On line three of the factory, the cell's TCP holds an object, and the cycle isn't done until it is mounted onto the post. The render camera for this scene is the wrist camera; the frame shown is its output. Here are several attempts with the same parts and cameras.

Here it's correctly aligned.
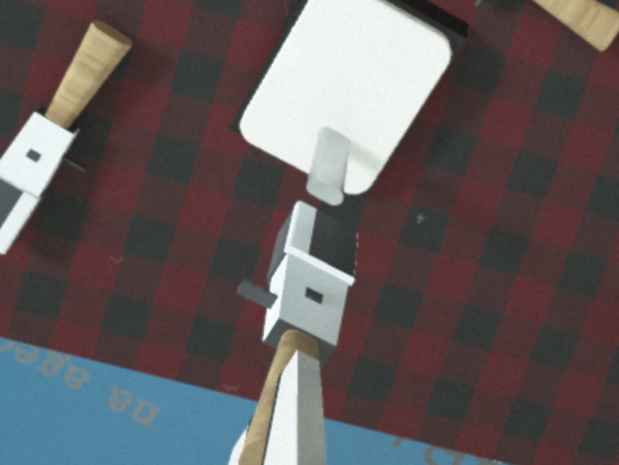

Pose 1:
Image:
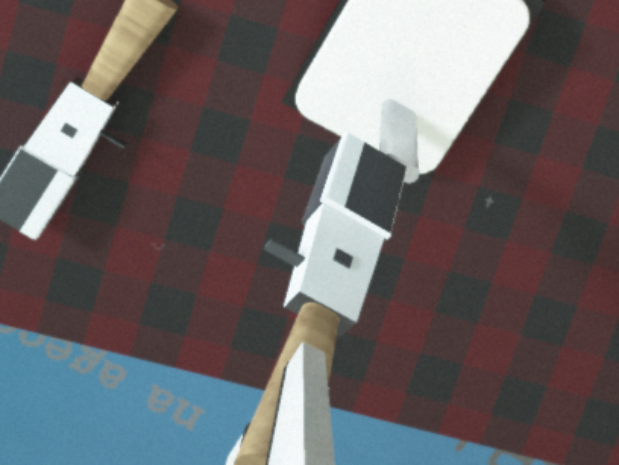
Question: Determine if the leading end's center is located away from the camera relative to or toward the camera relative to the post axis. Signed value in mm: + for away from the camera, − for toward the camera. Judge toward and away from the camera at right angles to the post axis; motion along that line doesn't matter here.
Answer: -3.4
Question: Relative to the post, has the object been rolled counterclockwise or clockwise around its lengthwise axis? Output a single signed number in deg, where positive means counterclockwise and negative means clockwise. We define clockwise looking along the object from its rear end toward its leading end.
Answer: -3
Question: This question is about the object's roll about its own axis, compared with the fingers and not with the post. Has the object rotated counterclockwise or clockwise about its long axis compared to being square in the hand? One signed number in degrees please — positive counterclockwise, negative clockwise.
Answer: -3
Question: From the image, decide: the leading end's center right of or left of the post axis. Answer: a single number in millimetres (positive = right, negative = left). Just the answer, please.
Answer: -7.5
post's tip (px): (399, 168)
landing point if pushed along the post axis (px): (366, 153)

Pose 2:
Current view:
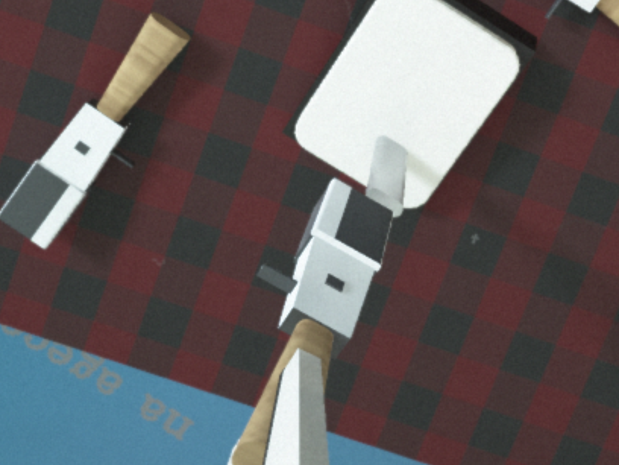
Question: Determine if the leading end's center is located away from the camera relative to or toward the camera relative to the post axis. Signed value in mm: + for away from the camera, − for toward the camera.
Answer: -2.3
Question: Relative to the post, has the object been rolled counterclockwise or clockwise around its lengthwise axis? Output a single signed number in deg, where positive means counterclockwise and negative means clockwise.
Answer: 2
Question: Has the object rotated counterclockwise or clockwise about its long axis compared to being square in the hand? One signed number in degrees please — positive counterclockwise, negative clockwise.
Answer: 0
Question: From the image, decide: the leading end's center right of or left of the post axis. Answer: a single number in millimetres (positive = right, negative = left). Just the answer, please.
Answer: -6.7
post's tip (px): (384, 202)
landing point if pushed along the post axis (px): (358, 189)

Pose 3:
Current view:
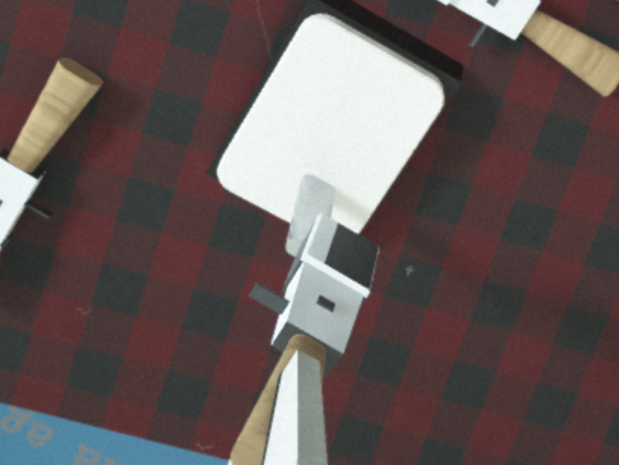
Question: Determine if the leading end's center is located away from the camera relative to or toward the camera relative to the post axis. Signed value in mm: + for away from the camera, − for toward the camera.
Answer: -3.5
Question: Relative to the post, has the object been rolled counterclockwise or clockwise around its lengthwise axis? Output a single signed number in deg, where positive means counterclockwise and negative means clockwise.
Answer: 1
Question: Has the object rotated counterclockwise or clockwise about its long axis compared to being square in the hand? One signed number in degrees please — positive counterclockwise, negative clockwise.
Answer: 0
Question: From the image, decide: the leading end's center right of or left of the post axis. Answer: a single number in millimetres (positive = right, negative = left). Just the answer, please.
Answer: 7.7
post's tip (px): (305, 252)
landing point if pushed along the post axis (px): (340, 243)

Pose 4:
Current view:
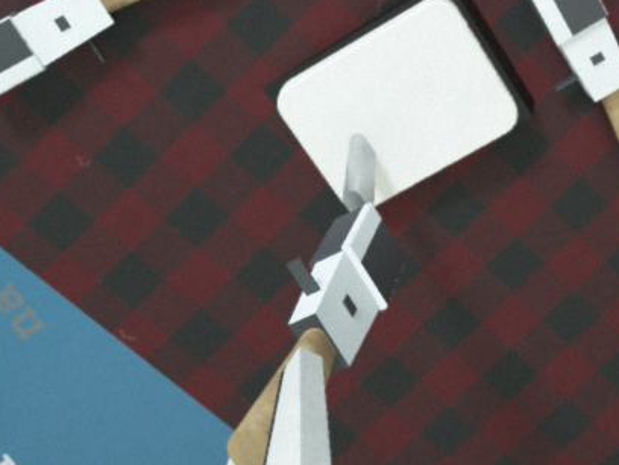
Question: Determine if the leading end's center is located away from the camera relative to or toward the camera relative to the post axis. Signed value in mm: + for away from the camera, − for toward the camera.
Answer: 3.2
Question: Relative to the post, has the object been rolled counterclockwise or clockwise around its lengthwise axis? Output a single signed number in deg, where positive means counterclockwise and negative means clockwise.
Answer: 0
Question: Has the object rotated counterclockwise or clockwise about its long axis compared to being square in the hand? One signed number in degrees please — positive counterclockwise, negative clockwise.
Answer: -28
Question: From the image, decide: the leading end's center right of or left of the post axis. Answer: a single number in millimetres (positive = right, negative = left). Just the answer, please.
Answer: 3.4
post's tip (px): (357, 207)
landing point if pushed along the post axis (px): (371, 220)

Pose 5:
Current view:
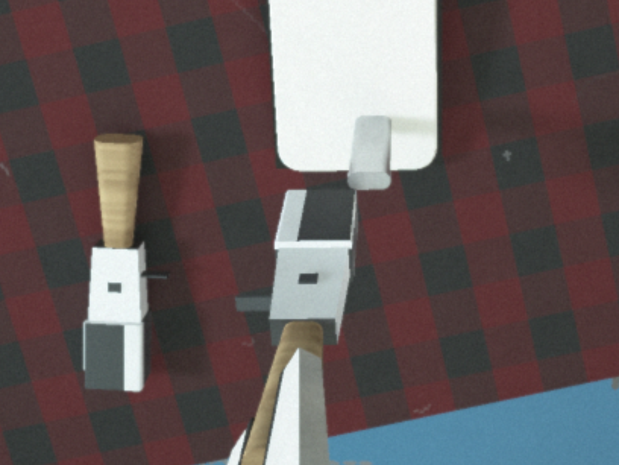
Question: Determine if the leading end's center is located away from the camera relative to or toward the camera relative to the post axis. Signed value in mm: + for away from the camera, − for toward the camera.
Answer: 7.0
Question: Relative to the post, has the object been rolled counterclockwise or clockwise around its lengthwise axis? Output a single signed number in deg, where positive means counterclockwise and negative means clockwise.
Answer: 1
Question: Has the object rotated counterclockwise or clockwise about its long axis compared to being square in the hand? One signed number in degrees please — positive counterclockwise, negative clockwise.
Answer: 32
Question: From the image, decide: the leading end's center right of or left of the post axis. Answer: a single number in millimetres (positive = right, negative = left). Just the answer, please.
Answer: -9.8
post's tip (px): (369, 180)
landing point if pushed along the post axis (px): (323, 202)

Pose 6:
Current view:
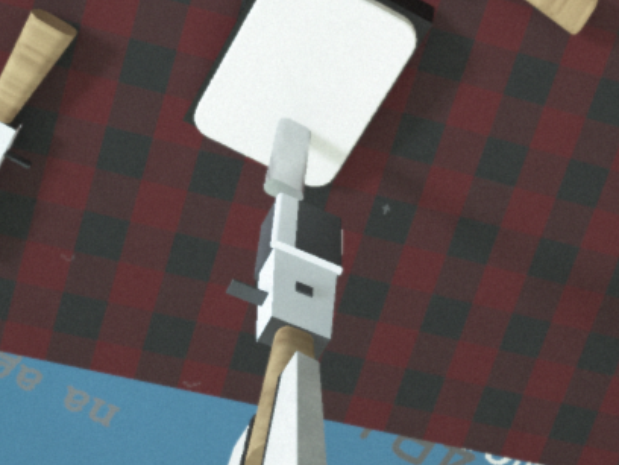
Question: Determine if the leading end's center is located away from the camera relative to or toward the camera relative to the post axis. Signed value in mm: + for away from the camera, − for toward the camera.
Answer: 1.7
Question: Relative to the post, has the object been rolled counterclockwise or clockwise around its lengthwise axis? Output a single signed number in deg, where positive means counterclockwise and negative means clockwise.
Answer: 2
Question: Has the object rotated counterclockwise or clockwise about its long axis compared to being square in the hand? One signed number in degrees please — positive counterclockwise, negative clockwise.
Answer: 2
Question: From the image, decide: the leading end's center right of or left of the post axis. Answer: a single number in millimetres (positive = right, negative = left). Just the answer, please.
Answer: 5.2
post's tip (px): (283, 192)
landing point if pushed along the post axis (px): (304, 200)

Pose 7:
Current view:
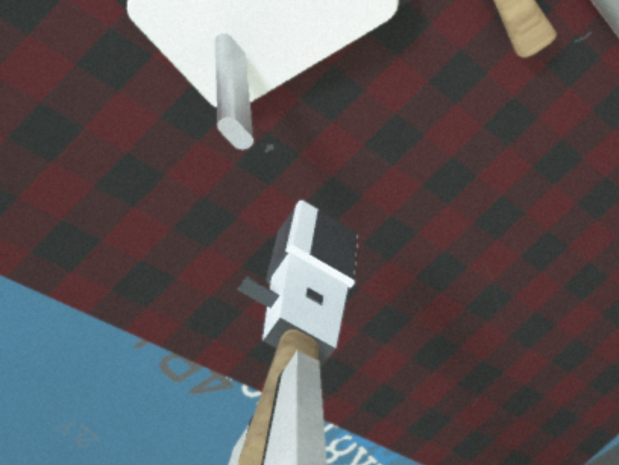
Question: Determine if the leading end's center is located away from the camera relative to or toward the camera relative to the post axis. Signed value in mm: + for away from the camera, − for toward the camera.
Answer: 28.3
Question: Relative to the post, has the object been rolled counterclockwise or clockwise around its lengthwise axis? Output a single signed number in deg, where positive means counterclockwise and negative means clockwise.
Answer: 25
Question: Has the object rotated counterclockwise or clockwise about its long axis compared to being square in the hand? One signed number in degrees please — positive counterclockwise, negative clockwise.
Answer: -3
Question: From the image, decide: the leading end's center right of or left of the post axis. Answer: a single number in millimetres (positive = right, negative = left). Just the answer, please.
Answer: 15.6
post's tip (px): (235, 133)
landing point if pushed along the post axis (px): (315, 218)
